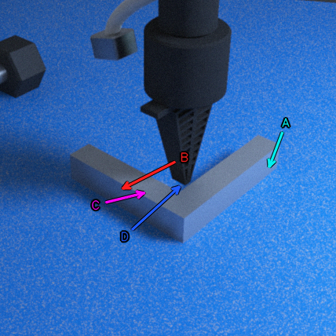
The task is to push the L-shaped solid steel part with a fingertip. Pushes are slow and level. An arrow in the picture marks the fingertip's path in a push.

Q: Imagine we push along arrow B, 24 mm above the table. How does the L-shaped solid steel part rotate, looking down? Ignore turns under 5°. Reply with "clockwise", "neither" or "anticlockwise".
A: anticlockwise
